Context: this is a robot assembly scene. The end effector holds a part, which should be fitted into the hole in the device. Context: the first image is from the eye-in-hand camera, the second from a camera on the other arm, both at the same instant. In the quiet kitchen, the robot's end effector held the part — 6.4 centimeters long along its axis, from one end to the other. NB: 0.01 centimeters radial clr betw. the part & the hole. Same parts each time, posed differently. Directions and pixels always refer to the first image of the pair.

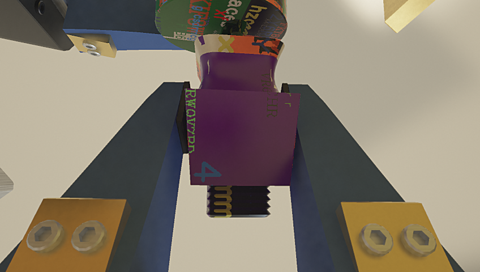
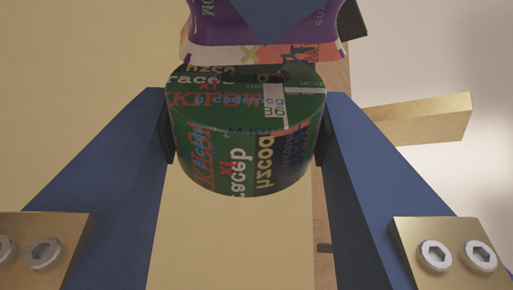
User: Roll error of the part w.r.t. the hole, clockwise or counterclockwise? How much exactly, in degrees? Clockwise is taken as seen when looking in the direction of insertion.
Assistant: counterclockwise, 8°
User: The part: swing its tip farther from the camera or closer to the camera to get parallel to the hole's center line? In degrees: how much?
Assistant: 0°
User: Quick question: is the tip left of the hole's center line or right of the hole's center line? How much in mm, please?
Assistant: right, 1.3 mm
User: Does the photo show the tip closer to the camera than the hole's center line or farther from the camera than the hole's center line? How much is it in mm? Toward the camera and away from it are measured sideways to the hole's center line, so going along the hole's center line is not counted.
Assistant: farther, 2.0 mm
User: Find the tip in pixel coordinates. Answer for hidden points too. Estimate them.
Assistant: (235, 39)
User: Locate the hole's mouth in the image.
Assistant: (232, 35)
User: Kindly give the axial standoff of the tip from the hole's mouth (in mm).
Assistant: 0.6 mm

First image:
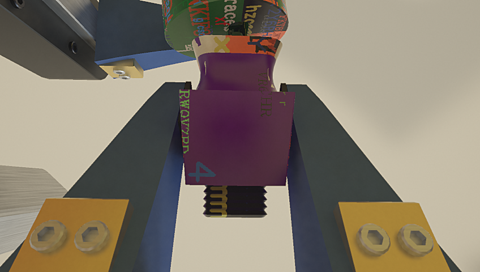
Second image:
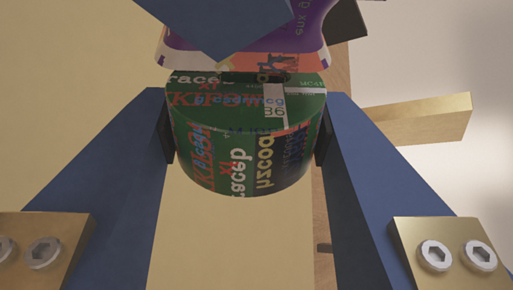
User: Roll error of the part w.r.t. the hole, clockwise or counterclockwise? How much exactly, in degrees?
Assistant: counterclockwise, 2°
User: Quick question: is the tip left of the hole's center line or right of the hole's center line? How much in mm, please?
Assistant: left, 0.7 mm
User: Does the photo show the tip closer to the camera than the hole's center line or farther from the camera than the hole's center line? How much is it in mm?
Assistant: closer, 3.1 mm
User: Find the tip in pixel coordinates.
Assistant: (236, 39)
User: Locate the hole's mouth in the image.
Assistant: (237, 37)
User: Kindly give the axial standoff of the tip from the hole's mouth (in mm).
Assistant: 2.4 mm

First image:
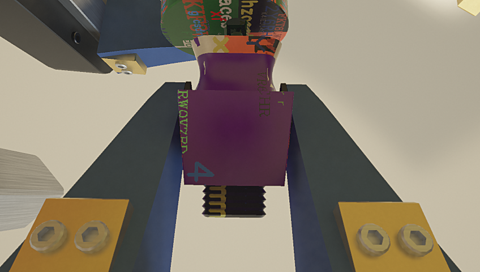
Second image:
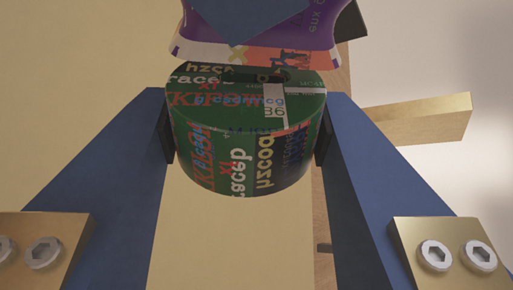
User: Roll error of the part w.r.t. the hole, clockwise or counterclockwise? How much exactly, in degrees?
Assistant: 0°
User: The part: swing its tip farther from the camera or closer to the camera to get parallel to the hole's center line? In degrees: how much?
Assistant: farther, 3°
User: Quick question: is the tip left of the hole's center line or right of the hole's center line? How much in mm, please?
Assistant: 0.0 mm
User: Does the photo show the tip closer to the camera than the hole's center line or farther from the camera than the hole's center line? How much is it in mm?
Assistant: 0.0 mm
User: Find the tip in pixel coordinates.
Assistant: (236, 39)
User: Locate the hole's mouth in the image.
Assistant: (236, 35)
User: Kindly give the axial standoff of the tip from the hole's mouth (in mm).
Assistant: 1.6 mm

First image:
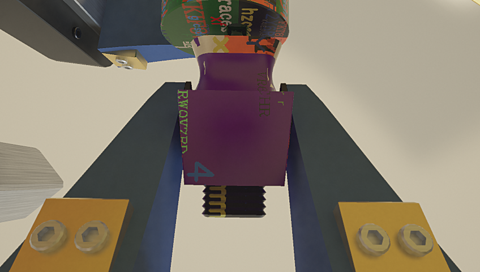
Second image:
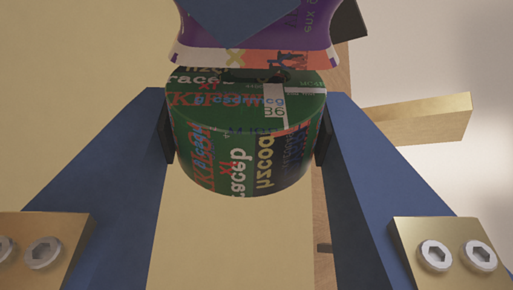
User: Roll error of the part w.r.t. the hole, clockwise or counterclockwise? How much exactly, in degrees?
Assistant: 0°
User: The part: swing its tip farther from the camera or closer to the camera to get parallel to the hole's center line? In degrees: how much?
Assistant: 0°
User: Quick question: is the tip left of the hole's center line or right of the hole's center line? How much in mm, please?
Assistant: 0.0 mm
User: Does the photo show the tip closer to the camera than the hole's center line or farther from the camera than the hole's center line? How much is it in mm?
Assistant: 0.0 mm
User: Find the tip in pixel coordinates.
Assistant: (236, 39)
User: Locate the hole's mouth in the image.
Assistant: (236, 39)
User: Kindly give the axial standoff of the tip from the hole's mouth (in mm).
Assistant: 0.1 mm

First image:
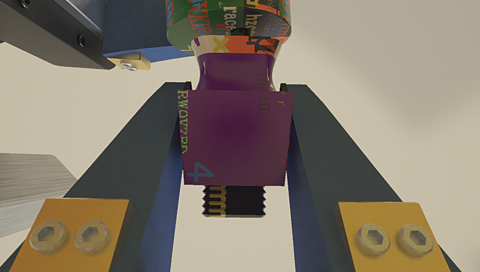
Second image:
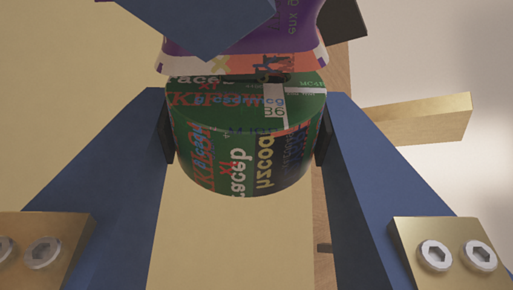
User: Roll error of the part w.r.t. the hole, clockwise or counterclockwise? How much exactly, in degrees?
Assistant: 0°
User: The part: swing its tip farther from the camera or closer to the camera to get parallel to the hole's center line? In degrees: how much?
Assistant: closer, 4°
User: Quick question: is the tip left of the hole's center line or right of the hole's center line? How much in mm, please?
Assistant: left, 1.5 mm
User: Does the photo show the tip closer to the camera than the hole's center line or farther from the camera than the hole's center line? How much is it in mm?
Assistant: closer, 2.8 mm
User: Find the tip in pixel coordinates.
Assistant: (236, 39)
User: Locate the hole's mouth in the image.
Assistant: (240, 40)
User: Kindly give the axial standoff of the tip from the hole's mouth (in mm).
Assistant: 0.6 mm
